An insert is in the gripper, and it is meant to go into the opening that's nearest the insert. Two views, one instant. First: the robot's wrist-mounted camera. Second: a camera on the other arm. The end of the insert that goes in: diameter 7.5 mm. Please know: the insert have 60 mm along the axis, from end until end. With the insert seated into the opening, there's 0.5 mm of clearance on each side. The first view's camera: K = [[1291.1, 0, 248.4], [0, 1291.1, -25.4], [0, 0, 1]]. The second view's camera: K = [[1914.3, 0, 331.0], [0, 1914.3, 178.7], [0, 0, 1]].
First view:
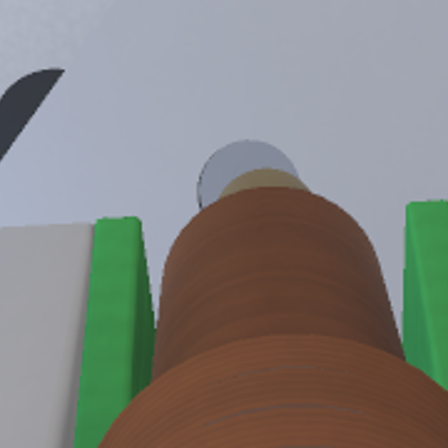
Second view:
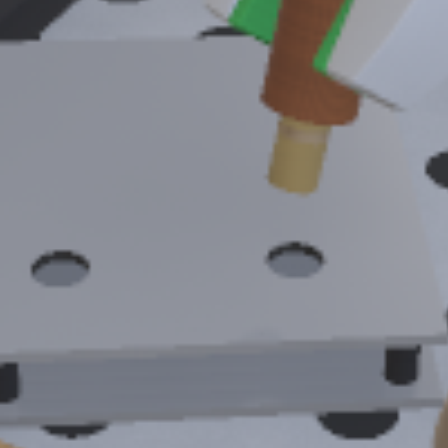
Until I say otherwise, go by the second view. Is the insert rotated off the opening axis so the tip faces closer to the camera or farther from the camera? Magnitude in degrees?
Closer, 15°

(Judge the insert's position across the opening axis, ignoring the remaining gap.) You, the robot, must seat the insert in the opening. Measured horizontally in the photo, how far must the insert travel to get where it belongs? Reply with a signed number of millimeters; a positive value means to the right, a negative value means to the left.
+0.8 mm

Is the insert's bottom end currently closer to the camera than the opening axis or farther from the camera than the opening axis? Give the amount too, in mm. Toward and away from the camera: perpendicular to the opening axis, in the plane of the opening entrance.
Farther, 1.8 mm
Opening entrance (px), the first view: [249, 192]
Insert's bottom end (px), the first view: [265, 215]
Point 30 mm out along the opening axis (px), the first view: [221, 236]
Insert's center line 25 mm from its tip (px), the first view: [281, 401]
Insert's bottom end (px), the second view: [292, 184]
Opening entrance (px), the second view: [295, 260]
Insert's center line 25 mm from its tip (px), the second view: [327, 19]
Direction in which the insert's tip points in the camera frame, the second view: [-0.21, 0.92, 0.34]
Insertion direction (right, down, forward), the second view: [-0.04, 0.82, 0.58]
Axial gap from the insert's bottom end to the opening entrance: 12.4 mm
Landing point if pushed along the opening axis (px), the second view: [289, 252]
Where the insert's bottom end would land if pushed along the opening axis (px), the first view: [272, 199]

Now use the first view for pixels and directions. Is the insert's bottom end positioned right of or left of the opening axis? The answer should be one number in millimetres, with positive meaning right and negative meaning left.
+1.9

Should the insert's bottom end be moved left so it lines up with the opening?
Yes

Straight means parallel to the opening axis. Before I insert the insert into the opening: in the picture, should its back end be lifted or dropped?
Lifted

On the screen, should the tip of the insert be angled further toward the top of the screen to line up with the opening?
No
